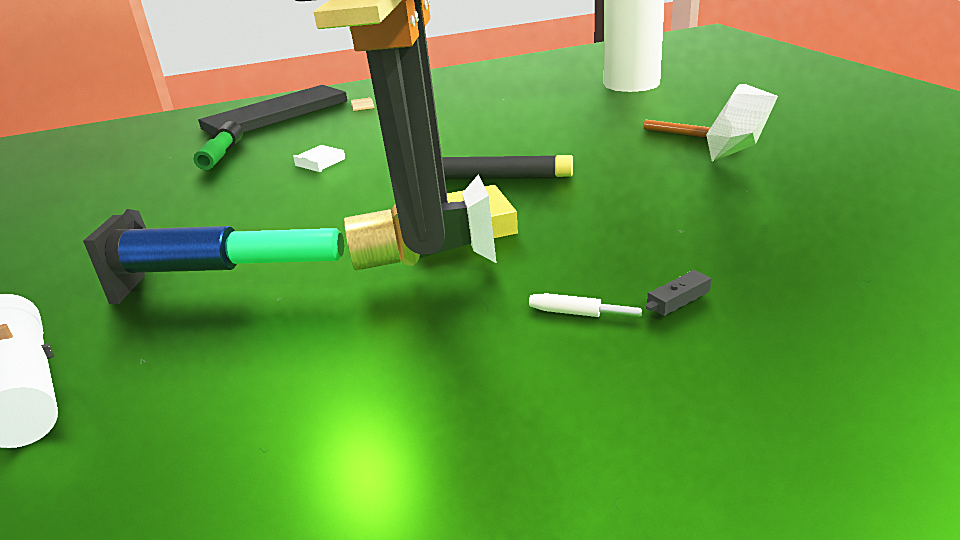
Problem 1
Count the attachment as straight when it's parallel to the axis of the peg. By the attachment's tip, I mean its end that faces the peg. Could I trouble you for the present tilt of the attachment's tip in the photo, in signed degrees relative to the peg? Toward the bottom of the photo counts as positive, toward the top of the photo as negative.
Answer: +9°
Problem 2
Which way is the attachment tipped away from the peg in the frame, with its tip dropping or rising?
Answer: dropping
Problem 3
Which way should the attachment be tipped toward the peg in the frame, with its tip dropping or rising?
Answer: rising
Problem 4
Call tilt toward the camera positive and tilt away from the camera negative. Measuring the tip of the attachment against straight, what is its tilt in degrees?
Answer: +12°
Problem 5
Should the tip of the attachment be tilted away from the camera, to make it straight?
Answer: Yes
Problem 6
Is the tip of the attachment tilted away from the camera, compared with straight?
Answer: No
